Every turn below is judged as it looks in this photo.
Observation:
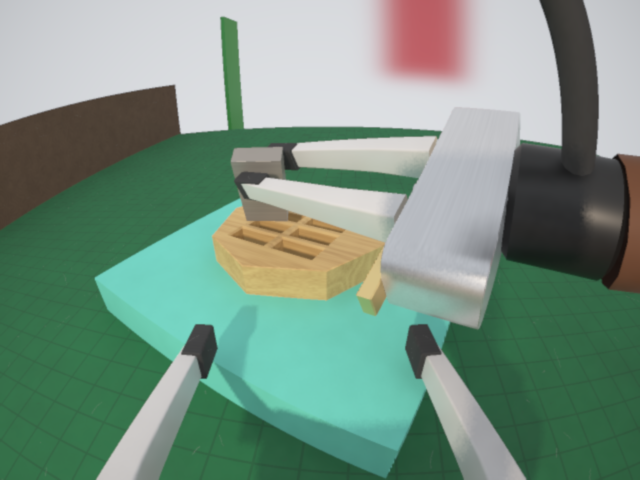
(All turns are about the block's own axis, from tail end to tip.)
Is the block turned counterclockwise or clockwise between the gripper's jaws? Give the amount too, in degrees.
counterclockwise, 29.9 degrees
